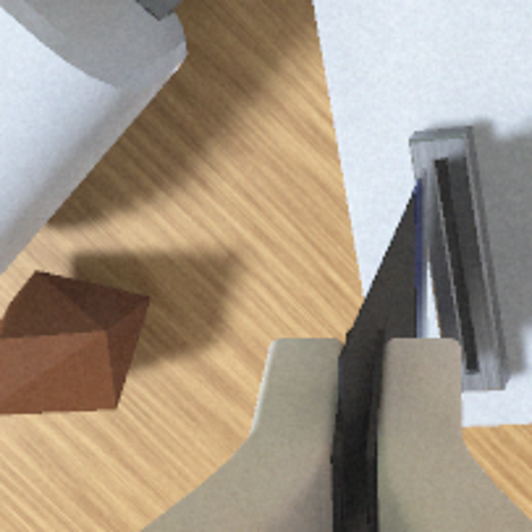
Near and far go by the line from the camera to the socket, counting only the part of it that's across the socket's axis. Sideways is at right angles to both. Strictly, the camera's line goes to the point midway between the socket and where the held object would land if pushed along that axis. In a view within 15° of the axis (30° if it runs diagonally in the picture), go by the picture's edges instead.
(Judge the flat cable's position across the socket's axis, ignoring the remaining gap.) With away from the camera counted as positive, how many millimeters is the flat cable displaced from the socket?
2.2 mm

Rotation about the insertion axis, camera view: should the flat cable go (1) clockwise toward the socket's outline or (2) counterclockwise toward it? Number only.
2

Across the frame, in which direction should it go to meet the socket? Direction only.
right

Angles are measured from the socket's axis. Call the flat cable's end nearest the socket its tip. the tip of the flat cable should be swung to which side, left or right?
right

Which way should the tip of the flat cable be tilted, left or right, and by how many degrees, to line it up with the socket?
Right, 5 degrees
